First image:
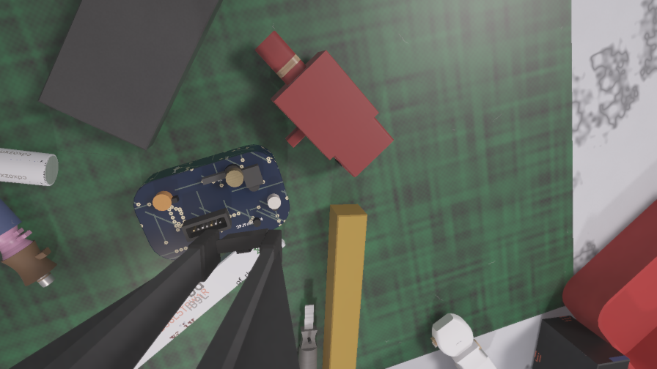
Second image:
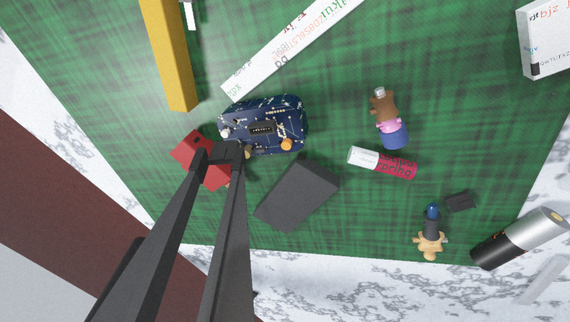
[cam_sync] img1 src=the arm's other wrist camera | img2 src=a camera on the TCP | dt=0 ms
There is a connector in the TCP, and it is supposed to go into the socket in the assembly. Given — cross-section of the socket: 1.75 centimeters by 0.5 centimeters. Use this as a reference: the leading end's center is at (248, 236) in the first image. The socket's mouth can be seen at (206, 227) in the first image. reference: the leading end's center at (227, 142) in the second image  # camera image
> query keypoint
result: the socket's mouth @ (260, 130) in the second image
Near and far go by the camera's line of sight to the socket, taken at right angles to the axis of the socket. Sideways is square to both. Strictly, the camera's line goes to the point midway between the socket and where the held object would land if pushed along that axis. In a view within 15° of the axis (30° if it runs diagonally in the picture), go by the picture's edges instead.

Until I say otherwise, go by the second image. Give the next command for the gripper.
Swing the connector's back end 16° to the left and 7° nearer to the camera, pivoting on its leading end. Turn it 9° anticlockwise, as seen from its back end. Shift the connector 14.0 mm to the right and 11.7 mm nearer to the camera. Then guide it straight in.
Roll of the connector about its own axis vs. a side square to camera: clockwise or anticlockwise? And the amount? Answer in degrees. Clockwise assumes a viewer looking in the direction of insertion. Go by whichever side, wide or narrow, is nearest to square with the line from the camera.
29° anticlockwise
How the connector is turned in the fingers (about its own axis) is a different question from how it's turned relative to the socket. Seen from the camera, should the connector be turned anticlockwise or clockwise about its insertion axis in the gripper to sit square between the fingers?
Clockwise
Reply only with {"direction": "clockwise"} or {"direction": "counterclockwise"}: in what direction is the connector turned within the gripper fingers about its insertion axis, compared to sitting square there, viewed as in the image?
{"direction": "counterclockwise"}
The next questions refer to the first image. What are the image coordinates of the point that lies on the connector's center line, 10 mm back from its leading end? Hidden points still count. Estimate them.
(244, 240)
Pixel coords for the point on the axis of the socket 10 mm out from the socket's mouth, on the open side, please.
(204, 236)
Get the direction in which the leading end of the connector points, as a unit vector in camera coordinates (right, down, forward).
[-0.05, -0.03, 1.00]
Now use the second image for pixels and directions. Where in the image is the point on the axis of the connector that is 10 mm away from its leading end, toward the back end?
(223, 154)
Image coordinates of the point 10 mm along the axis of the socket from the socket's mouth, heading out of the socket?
(256, 137)
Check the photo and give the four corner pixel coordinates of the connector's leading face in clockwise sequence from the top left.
(213, 141), (238, 139), (240, 144), (216, 145)
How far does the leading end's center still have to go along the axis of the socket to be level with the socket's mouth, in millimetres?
17.7 mm
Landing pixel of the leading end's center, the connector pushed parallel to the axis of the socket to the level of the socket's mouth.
(237, 130)
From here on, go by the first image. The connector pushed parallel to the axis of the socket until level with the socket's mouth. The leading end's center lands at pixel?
(248, 221)
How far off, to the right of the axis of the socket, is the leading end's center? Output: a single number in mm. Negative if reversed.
17.7
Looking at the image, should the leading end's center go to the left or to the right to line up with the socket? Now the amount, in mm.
17.7 mm left
